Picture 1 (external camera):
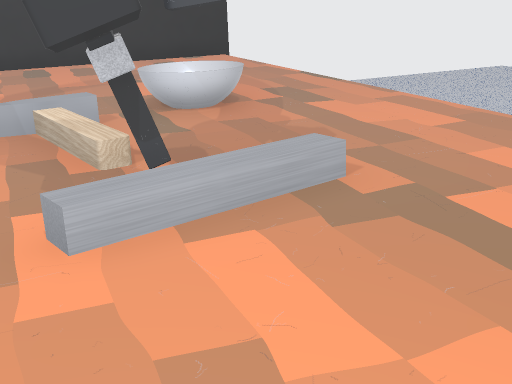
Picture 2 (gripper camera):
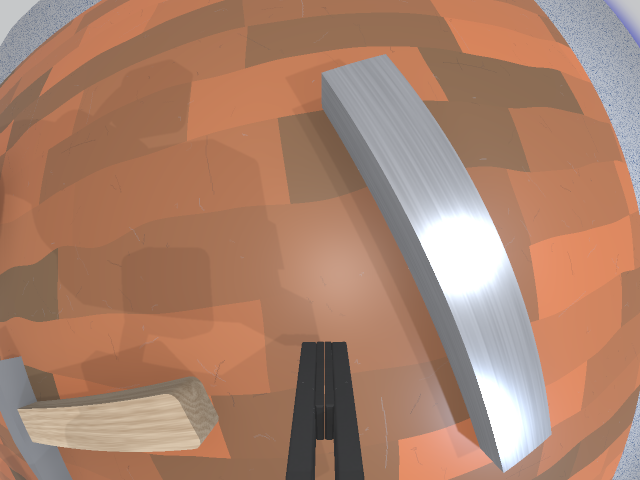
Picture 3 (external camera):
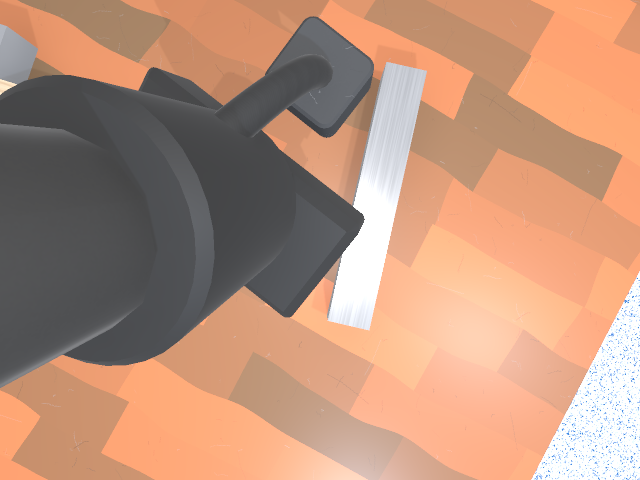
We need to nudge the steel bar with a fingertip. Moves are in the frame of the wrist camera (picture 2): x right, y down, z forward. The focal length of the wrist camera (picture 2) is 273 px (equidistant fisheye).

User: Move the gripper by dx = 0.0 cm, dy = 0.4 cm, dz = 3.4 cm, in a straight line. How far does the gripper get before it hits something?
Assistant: About 1.3 cm
